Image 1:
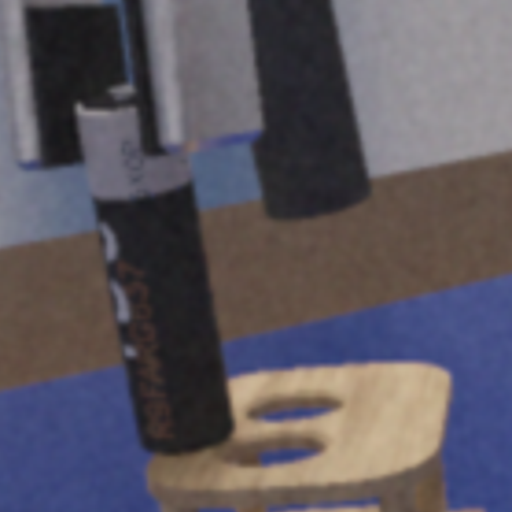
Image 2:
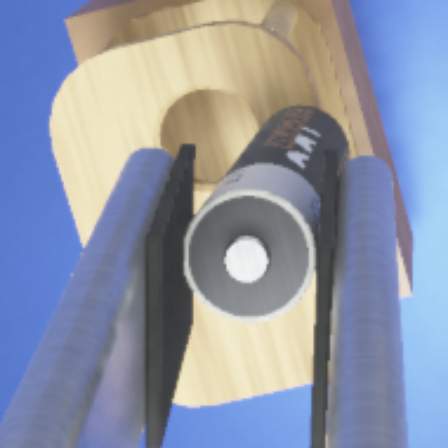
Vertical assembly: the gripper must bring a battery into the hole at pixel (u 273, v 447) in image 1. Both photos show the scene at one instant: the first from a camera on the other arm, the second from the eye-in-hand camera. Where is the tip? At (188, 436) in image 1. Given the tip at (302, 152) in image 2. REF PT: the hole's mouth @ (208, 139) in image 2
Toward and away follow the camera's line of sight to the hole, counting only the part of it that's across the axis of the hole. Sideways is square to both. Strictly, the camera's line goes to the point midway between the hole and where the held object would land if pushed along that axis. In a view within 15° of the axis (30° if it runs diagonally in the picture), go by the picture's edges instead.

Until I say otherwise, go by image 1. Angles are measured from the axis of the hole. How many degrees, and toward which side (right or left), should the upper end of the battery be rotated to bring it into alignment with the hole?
3° to the right
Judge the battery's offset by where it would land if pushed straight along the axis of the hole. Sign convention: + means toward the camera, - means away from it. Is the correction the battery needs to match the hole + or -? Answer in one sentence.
The correction is +.
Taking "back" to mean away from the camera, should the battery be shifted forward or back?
forward
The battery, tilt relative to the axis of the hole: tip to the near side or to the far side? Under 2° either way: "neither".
far side
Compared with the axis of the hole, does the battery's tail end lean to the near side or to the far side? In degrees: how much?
6° to the near side
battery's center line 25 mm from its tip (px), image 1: (157, 272)
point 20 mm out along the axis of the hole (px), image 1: (256, 308)
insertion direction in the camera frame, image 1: [0.11, 0.99, 0.09]
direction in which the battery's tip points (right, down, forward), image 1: [0.15, 0.97, 0.20]
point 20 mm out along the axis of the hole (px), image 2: (180, 188)
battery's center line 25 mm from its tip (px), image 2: (279, 196)
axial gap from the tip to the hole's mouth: 1 mm
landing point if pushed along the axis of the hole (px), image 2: (302, 150)
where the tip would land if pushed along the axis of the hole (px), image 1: (188, 442)
